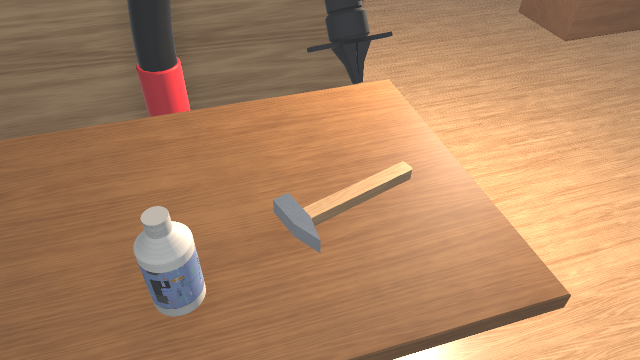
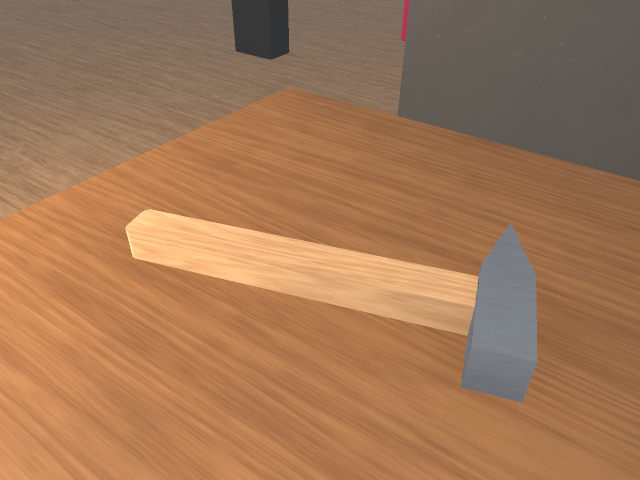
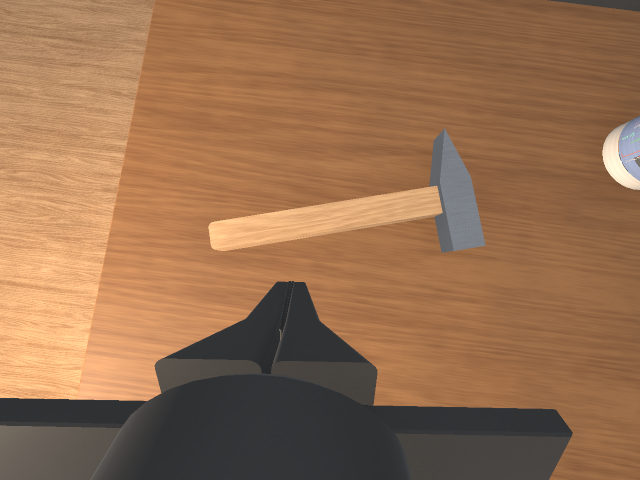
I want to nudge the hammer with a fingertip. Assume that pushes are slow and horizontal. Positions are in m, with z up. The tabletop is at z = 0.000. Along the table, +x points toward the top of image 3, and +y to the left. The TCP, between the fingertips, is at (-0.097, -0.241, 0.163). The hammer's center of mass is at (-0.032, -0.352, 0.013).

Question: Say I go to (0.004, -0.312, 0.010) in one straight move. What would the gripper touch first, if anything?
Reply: Nothing
